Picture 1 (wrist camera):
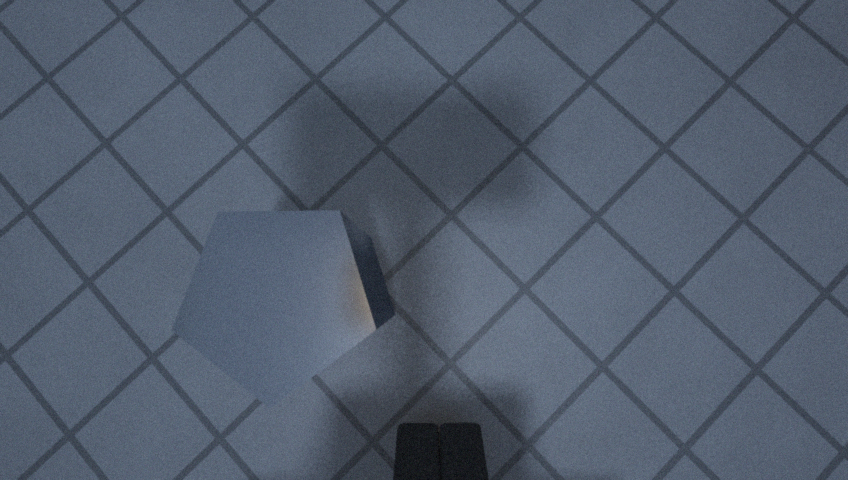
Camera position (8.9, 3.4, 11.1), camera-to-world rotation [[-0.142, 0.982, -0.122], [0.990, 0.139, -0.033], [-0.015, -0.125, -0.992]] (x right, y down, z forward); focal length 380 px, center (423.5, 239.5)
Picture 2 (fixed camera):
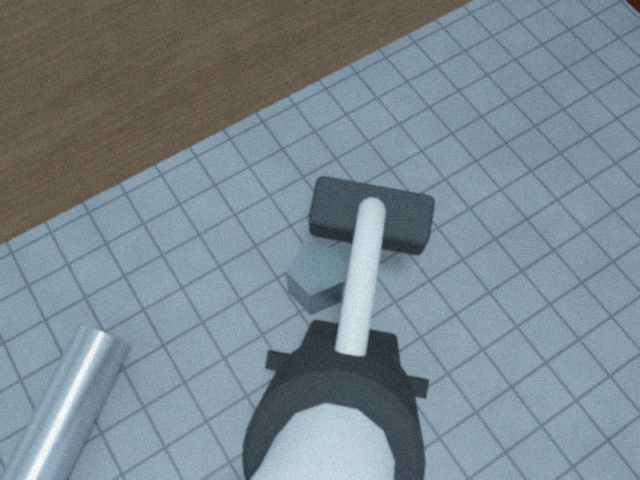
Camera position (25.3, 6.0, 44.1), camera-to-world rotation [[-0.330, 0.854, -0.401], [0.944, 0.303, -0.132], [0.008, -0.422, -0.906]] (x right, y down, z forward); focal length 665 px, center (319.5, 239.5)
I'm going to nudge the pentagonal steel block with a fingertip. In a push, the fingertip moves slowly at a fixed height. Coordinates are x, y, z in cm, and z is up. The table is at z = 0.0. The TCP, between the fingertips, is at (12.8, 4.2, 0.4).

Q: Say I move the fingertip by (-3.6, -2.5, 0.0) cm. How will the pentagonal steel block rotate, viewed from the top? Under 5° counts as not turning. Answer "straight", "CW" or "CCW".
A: CCW

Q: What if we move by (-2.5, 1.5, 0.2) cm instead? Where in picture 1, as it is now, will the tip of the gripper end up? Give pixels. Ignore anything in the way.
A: (508, 353)

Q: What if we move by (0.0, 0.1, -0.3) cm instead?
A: (442, 435)
